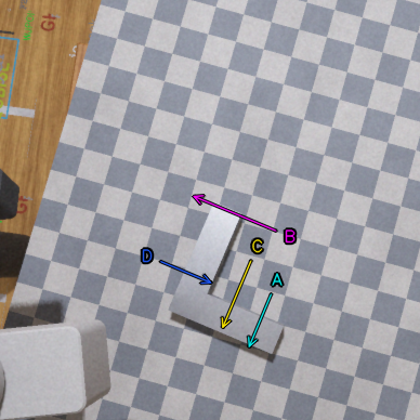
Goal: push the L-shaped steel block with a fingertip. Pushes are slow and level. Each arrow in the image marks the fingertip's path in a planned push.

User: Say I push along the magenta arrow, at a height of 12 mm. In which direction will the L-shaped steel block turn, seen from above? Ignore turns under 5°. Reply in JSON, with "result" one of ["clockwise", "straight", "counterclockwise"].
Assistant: {"result": "counterclockwise"}
